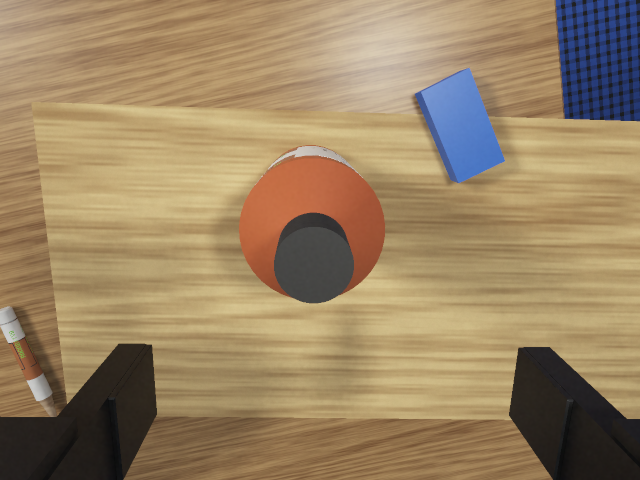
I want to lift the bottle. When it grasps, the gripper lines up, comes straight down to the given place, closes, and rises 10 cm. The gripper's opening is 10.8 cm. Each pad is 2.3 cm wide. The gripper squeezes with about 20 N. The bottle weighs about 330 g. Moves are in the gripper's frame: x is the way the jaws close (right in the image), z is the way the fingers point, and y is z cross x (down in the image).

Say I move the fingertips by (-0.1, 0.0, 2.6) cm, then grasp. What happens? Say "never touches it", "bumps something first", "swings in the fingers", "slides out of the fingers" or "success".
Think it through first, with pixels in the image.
Open fingertips: (174, 338) and (477, 341)
Their height above the table: 17.2 cm
Way in: clear.
Between the pads: nothing. They close 3.1 cm short of it.
Answer: never touches it
